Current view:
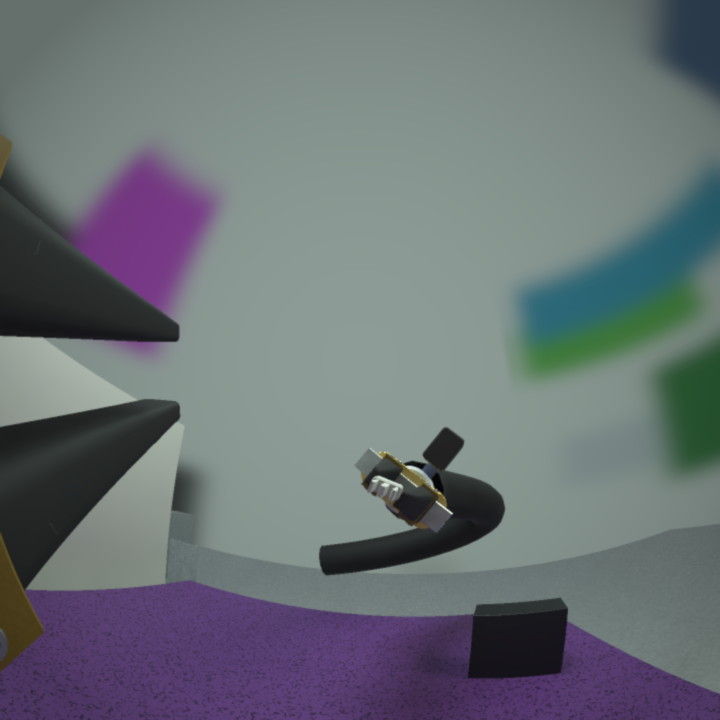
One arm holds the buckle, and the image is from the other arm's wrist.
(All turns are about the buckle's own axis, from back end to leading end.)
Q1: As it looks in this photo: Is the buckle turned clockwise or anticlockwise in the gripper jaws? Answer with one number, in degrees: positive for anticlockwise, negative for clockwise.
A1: 17
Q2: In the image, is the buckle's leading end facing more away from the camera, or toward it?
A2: Toward
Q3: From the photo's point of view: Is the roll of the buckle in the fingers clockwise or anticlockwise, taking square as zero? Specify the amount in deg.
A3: 17 deg anticlockwise
